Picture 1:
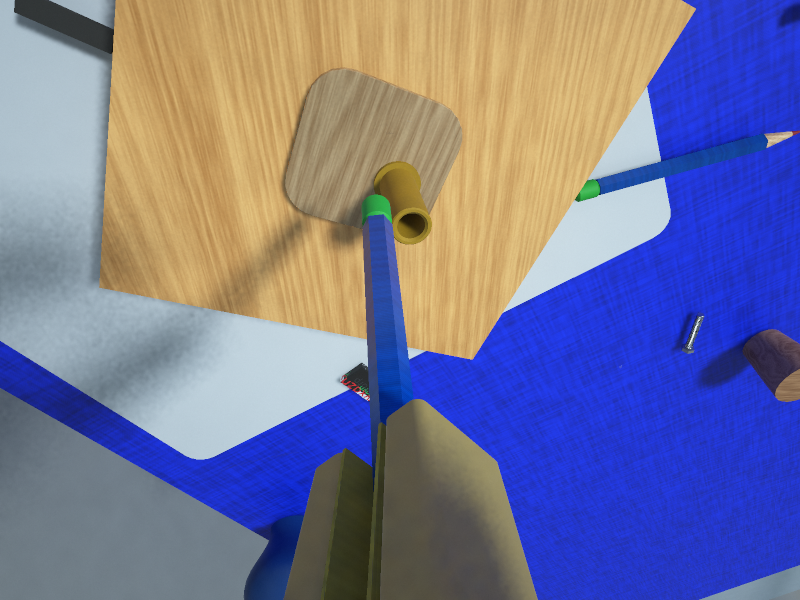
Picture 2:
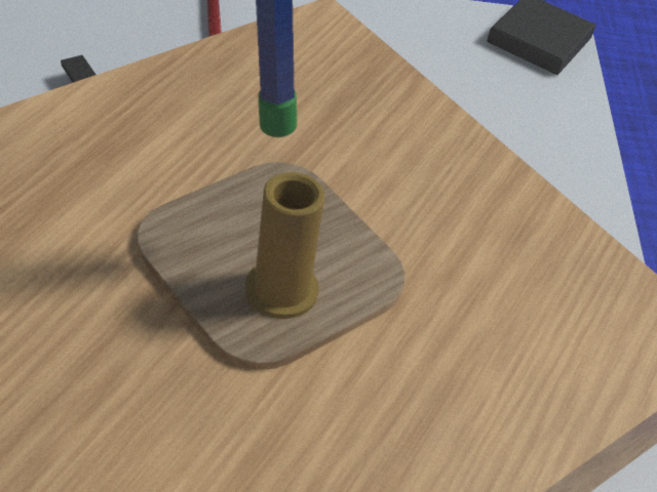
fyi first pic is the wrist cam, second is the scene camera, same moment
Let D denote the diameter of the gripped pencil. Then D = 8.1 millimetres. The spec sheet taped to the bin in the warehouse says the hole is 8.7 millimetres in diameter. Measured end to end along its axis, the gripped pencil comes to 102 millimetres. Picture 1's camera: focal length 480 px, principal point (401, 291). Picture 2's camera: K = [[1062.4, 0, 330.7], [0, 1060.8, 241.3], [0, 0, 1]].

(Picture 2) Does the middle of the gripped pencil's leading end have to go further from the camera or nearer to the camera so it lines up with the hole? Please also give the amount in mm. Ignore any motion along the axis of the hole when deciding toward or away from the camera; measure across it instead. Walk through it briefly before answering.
Picture 2: leading end at (278, 127), hole at (294, 192)
Picture 1: leading end at (375, 205), hole at (411, 227)
Let g be the gap along the axis, d the offset away from picture 2's camera, and s the offset to the right in picture 2
s ≈ -5.0 mm
In picture 2 it looks 13.2 mm out along the axis: 0.72 g + 0.7 d + 0.01 s = 13.2
In picture 1 it looks -9.1 mm out along the axis: 0.51 g - 0.84 d - 0.16 s = -9.1
Solving: g = 4.4 mm, d = 14.4 mm
=> Nearer, 14.4 mm
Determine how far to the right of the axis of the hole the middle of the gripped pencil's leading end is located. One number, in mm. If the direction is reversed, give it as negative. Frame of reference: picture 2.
-5.0
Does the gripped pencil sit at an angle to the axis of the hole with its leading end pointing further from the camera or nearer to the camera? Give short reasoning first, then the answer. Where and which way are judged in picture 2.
Leading end at (278, 127)
20 mm back along its center line: (275, 55)
If it were straight, that would be at (286, 52)
The difference has a component of 3.3 px nearer to the camera
At about 3.03 px/mm, that's 3.3 / 3.03 = 1.1 mm
Its back end leans asin(1.1 / 20) = 3° that way, so its leading end points further from the camera
=> Further
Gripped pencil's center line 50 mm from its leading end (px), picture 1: (386, 337)
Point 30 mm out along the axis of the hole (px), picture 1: (430, 284)
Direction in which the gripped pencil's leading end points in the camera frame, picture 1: [-0.08, -0.68, 0.73]
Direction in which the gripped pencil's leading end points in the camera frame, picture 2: [-0.01, 0.65, 0.76]
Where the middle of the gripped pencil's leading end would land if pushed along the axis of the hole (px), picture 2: (276, 143)
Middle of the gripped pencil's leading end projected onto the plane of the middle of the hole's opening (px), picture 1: (374, 198)
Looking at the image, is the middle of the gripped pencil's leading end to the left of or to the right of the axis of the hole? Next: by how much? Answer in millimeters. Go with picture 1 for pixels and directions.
Left, 8.3 mm
